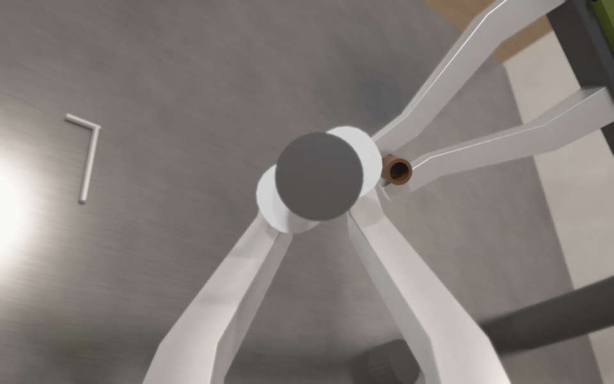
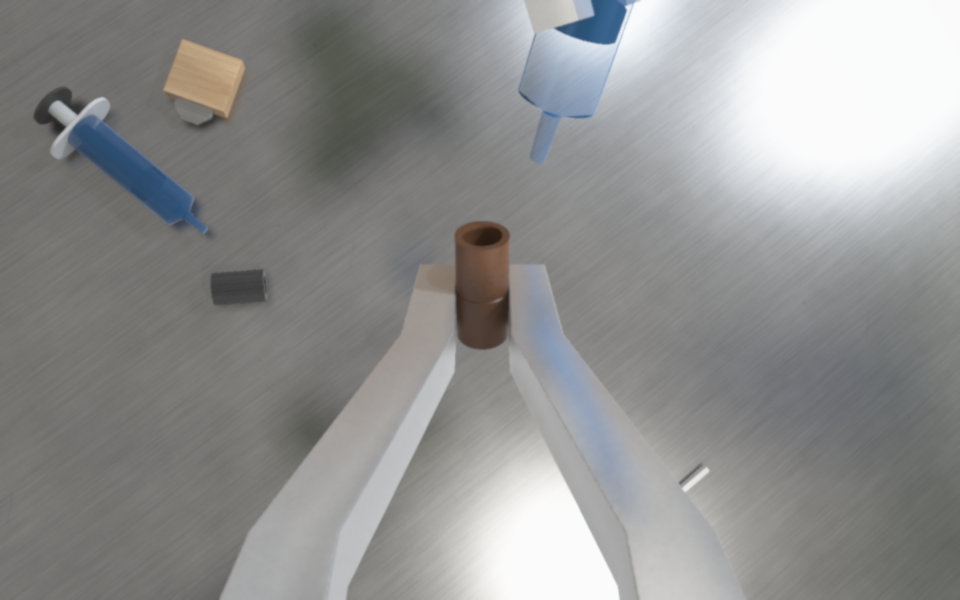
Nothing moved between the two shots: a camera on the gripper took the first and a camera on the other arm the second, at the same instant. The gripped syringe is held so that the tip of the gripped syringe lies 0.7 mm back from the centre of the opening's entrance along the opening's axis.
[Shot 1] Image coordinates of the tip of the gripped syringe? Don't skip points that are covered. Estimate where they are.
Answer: (319, 189)
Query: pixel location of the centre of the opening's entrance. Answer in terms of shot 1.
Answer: (399, 171)
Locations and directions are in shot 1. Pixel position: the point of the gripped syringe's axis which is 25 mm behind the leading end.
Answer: (319, 186)
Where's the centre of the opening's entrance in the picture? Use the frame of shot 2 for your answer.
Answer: (482, 235)
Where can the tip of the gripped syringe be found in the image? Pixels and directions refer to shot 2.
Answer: (536, 159)
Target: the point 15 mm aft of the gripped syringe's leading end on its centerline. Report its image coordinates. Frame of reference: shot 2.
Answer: (558, 94)
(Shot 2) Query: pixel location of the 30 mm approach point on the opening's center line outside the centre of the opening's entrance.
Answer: (482, 82)
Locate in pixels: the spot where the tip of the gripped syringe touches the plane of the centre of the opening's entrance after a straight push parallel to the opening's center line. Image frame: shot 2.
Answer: (536, 162)
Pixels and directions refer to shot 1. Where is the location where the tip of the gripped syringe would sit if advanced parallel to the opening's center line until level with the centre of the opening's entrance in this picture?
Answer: (319, 188)
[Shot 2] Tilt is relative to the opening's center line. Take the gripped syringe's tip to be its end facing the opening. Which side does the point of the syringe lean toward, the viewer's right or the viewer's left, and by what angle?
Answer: The viewer's left, 15°
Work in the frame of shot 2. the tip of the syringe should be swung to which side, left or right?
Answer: right
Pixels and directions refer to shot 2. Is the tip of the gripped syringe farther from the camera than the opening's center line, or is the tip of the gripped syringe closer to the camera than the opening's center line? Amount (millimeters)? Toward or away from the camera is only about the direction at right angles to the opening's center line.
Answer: 30.0 mm farther
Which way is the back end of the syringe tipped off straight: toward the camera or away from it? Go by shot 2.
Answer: The back end is tipped away from the camera.
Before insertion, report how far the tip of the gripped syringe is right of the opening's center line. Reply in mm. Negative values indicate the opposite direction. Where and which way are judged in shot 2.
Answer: 10.6
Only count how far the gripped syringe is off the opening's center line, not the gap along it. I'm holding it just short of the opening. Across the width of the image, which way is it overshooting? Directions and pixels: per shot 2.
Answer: To the right.
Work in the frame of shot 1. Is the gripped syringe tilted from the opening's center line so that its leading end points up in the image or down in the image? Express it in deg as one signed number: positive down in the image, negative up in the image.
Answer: 12
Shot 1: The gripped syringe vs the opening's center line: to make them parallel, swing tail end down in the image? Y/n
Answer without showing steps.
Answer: Yes
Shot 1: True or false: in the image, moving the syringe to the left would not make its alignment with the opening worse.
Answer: False
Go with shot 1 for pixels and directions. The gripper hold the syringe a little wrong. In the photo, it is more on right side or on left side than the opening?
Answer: Left side
